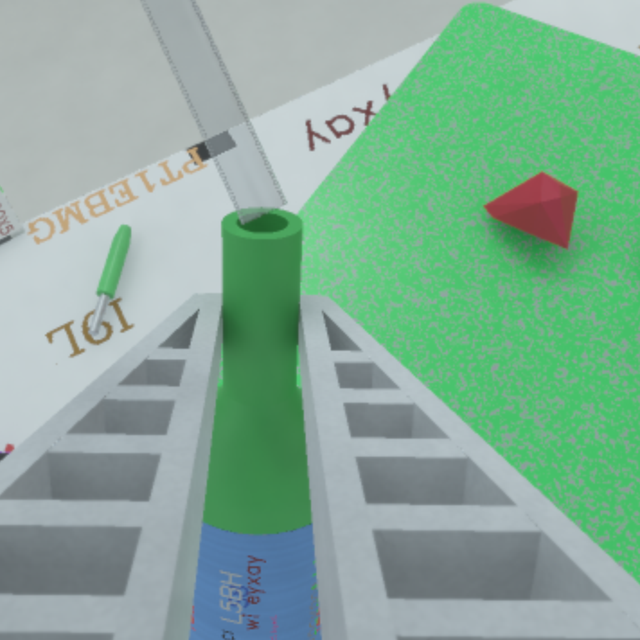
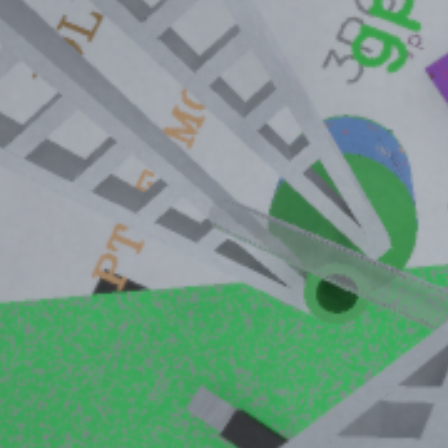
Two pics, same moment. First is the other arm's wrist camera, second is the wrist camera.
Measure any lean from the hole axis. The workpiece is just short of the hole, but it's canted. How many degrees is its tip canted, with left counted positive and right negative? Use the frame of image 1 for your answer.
-26°
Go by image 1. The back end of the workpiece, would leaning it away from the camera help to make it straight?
No
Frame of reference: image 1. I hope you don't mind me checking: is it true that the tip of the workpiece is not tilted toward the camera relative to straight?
No
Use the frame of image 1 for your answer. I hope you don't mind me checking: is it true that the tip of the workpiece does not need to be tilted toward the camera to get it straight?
Yes
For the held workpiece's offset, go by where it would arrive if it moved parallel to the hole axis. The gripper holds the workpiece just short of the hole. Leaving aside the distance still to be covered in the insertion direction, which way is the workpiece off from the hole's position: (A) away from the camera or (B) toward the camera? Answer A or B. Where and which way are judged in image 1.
B
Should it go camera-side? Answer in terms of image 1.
No.
